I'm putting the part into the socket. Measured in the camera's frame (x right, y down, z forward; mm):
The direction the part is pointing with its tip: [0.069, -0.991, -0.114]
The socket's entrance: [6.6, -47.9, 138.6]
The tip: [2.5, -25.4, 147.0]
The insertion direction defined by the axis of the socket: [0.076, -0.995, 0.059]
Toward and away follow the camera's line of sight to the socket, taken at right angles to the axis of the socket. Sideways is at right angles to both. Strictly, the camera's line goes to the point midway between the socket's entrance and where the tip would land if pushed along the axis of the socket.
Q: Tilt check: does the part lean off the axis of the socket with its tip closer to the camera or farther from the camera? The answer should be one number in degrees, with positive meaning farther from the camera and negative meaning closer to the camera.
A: -10.0
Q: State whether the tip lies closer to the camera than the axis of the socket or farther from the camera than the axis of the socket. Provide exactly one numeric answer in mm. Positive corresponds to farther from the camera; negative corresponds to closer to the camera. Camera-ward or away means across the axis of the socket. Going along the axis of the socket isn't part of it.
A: 10
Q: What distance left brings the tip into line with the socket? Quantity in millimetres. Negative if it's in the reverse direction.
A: -2
